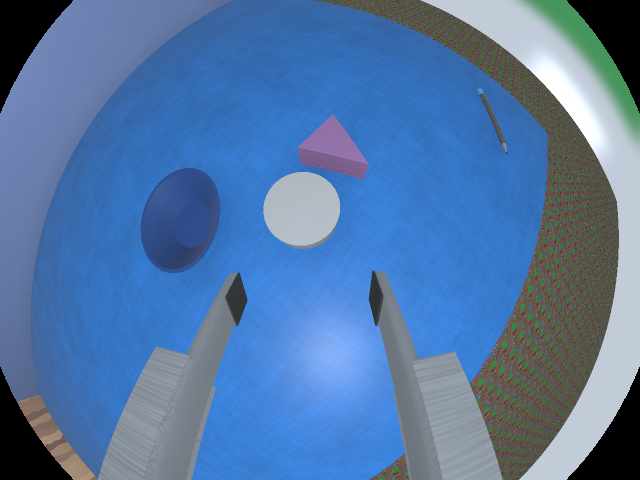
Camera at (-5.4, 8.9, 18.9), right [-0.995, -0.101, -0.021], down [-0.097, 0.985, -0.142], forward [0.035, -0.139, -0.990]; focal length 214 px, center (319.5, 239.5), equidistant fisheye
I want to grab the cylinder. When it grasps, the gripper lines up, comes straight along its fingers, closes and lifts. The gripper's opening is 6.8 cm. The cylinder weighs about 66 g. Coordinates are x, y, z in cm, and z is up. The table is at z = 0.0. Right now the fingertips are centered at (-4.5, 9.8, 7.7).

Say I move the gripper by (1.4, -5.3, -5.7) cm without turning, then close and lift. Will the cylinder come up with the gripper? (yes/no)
yes

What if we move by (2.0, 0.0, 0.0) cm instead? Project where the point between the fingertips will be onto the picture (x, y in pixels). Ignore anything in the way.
(268, 282)

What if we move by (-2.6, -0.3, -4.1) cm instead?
(347, 282)

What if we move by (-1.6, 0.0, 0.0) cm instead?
(335, 290)
